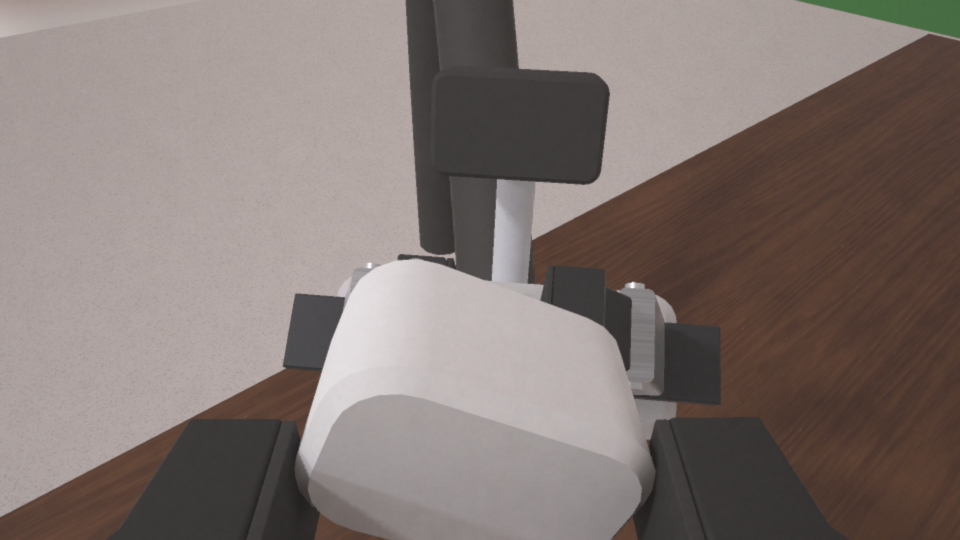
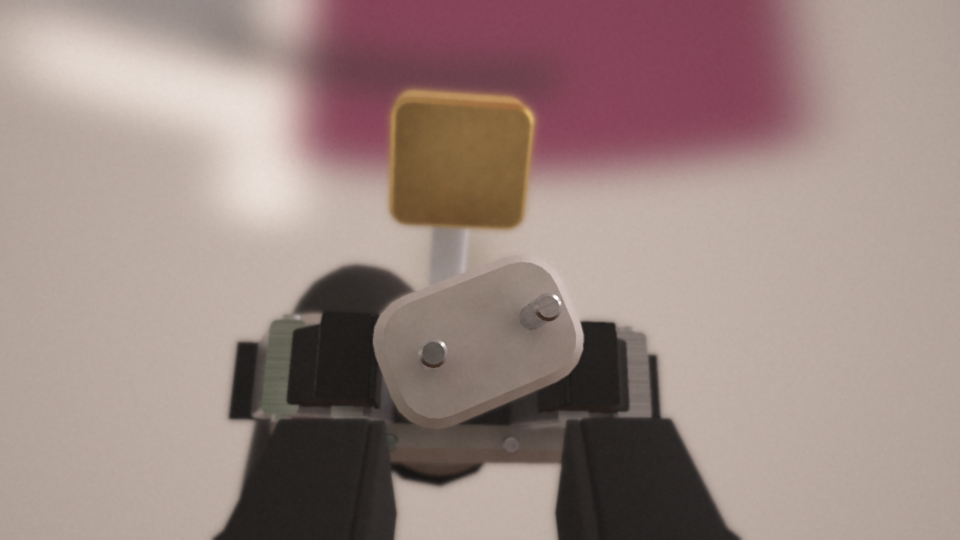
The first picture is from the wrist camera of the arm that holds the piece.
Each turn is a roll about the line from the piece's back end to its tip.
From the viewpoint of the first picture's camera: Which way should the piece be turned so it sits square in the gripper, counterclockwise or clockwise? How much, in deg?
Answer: 24 degrees counterclockwise
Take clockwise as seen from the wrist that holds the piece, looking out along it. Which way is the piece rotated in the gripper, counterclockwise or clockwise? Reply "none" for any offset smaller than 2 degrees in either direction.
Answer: Clockwise
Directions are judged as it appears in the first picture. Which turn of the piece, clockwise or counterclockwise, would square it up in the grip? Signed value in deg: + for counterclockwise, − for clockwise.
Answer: +24
